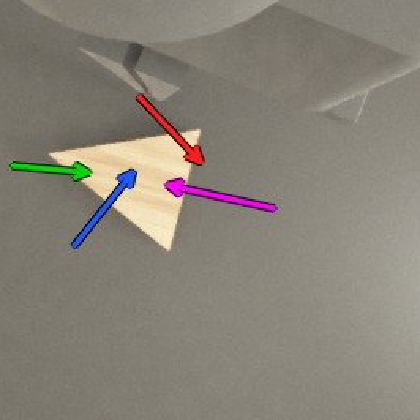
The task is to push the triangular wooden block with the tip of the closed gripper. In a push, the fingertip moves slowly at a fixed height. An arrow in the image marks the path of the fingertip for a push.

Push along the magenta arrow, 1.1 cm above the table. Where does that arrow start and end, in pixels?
From (273, 208) to (168, 185)

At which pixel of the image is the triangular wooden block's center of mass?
(139, 178)

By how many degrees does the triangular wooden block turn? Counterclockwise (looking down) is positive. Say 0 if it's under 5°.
0
